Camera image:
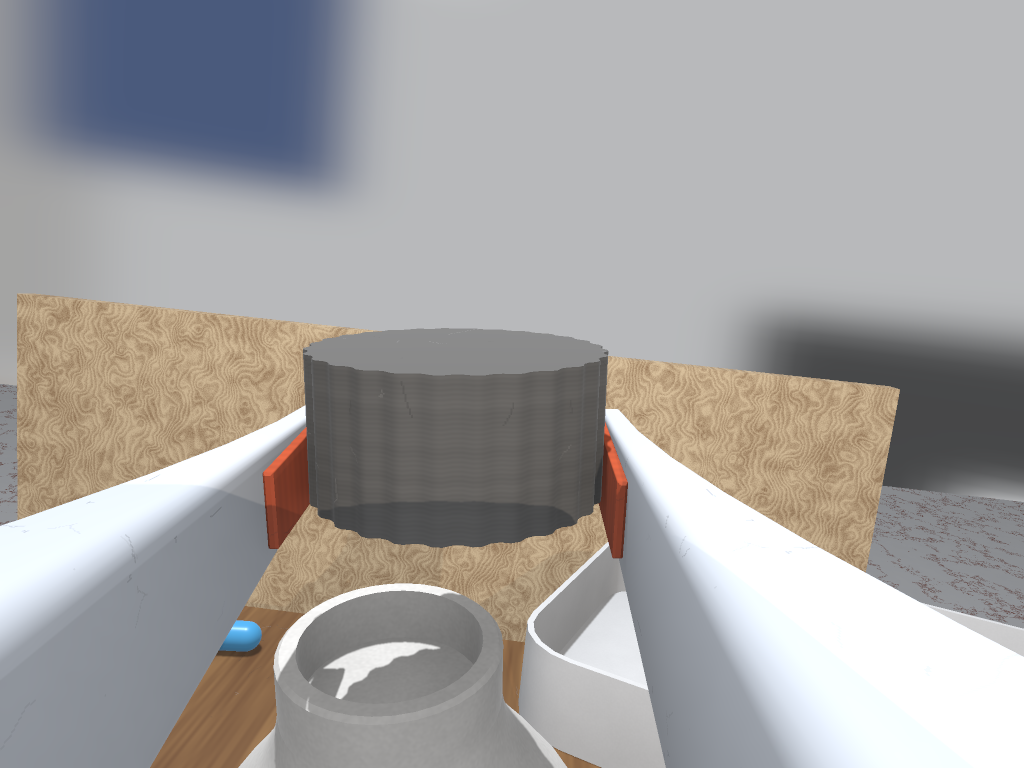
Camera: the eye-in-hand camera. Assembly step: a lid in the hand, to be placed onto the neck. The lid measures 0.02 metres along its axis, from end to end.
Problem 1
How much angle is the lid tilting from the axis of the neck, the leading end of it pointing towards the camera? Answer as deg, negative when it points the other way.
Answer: 2
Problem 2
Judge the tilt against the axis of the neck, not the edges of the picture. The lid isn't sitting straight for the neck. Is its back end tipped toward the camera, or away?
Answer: Away
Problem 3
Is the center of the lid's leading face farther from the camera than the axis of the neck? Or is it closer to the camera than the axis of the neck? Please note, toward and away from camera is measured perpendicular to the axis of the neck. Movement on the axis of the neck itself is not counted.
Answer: Closer
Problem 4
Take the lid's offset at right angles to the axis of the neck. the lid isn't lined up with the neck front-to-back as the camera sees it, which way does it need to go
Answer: back, away from the camera
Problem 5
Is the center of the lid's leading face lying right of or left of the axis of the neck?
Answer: Right
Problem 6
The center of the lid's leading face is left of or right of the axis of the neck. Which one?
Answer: Right
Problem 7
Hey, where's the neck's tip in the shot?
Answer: (391, 639)
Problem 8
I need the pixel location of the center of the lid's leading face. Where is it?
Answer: (457, 484)
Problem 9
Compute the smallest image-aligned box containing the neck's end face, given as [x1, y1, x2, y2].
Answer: [278, 583, 498, 716]
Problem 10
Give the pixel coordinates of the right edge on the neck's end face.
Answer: (497, 633)
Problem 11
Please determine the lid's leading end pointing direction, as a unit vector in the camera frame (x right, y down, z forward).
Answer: [-0.02, 0.98, 0.20]
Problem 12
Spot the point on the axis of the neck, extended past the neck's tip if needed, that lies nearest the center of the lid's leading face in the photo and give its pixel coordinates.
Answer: (387, 477)
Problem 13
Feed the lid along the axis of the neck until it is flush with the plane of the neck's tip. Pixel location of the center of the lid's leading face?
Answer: (457, 649)
